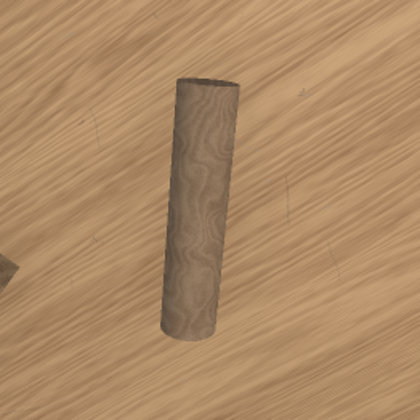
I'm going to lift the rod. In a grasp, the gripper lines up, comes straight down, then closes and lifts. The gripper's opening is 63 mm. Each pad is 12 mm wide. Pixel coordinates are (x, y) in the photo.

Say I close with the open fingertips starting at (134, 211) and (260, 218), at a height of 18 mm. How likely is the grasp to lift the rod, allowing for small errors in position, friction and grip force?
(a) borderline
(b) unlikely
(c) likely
a
